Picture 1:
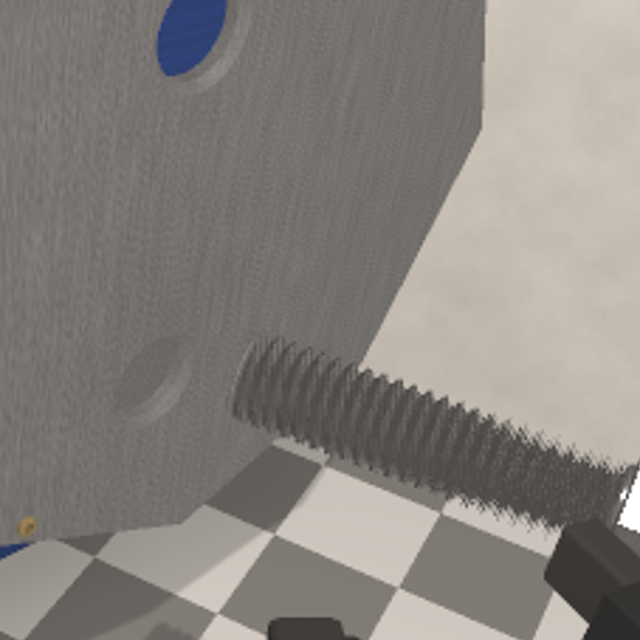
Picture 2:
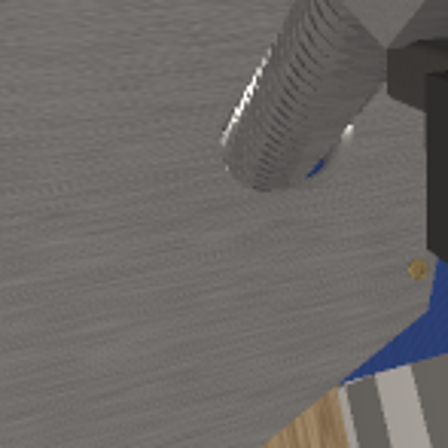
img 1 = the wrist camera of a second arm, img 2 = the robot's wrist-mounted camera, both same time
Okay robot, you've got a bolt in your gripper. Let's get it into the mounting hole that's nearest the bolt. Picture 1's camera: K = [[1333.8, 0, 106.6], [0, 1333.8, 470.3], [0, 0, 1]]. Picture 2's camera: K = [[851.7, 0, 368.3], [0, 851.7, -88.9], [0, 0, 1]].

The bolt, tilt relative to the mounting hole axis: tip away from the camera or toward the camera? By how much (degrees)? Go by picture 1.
toward, 15°

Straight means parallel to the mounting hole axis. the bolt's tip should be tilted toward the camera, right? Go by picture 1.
no

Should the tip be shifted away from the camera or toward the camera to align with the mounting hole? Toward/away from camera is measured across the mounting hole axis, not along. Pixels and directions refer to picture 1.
away
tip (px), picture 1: (245, 373)
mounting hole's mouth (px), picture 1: (154, 381)
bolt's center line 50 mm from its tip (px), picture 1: (478, 460)
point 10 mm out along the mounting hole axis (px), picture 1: (184, 404)
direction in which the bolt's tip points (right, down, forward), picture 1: [-0.88, -0.36, 0.31]
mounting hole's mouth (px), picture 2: (304, 134)
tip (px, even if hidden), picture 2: (266, 147)
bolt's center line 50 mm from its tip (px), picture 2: (347, 33)
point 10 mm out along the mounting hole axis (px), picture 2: (320, 134)
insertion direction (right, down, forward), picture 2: [-0.42, 0.24, 0.87]
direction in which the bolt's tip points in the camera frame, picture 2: [-0.35, 0.57, 0.75]
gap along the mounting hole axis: 26 mm
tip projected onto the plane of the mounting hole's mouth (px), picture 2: (231, 146)
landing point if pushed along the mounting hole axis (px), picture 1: (162, 315)
